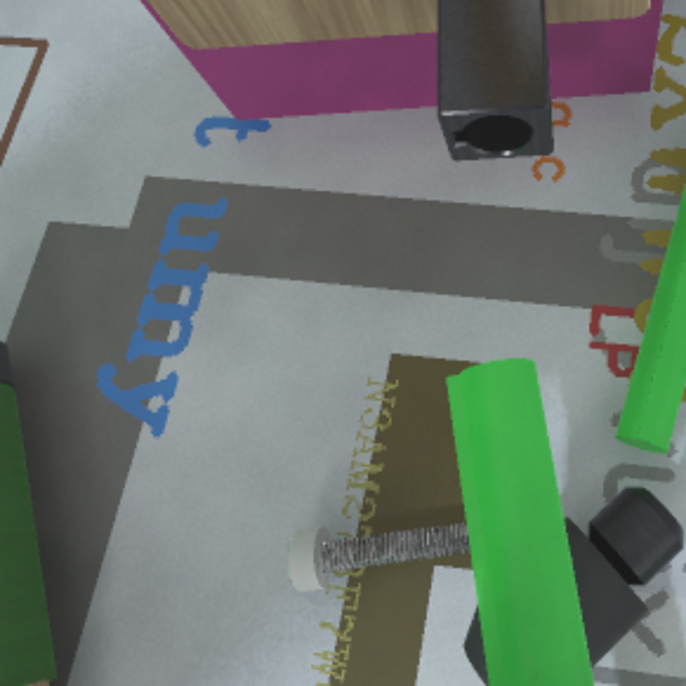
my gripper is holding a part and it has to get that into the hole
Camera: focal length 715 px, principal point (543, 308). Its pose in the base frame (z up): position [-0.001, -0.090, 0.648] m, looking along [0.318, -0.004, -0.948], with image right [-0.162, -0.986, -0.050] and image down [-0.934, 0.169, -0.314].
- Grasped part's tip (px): (497, 370)
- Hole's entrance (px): (498, 136)
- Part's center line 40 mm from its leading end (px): (549, 684)
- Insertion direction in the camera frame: [-0.05, -0.95, 0.32]
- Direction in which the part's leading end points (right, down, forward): [-0.18, -0.93, 0.32]
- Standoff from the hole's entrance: 44 mm
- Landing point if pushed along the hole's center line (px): (490, 103)
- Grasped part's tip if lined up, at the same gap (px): (505, 384)
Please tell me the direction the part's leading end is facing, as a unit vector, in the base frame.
[1.00, 0.02, -0.01]
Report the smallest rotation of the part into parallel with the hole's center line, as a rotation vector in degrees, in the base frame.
[0, 0, -8]
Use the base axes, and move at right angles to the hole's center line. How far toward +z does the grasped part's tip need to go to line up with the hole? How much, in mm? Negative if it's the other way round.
-10
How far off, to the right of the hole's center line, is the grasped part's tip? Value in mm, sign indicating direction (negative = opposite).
-1
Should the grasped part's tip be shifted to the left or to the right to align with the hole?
Right
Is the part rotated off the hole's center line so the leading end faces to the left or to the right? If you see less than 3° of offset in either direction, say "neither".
Left
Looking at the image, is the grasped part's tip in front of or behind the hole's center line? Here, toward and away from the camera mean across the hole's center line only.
In front
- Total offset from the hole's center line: 10 mm
